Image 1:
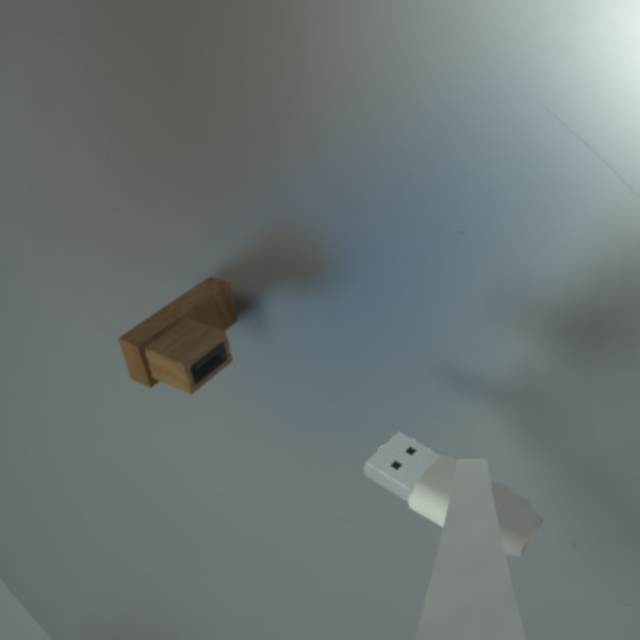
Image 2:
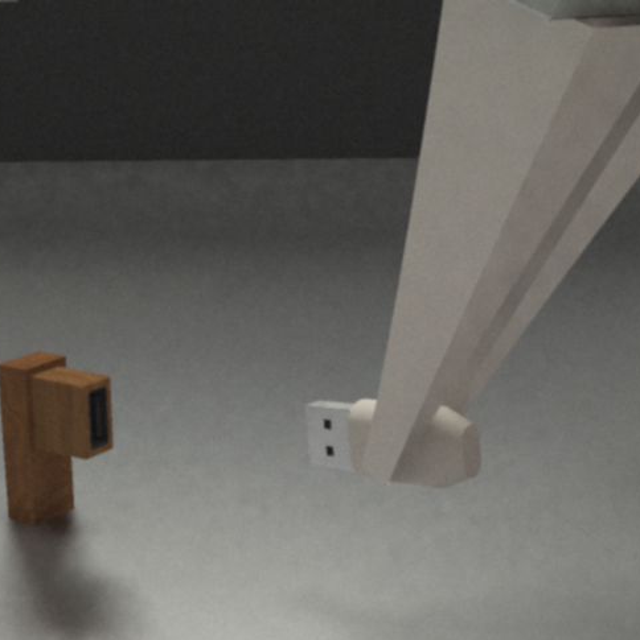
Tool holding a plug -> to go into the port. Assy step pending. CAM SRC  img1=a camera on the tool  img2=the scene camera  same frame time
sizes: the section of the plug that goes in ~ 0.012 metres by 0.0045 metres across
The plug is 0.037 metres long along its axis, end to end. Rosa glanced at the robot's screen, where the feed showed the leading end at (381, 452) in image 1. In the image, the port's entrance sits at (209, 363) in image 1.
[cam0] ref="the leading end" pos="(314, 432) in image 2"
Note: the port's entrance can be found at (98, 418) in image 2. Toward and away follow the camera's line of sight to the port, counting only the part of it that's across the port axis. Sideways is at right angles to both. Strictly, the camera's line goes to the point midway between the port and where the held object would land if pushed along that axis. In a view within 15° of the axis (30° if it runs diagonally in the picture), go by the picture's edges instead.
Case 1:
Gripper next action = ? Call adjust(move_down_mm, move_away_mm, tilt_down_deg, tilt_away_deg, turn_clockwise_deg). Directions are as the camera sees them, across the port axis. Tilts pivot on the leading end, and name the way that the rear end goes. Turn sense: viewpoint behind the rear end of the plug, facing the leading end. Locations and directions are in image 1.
adjust(-5.8, 4.3, -11, -2, -1)
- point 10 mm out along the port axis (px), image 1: (236, 373)
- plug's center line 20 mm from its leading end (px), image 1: (460, 498)
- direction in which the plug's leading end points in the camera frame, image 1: [-0.85, -0.37, 0.38]
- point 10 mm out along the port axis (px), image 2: (132, 425)
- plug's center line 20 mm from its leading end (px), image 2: (395, 442)
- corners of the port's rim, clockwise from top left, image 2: (89, 393), (104, 388), (107, 441), (92, 448)
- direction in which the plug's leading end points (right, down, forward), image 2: [-0.66, -0.07, 0.75]
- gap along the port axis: 57.1 mm
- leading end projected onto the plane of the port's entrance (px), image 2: (94, 388)
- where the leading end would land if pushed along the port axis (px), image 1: (191, 379)
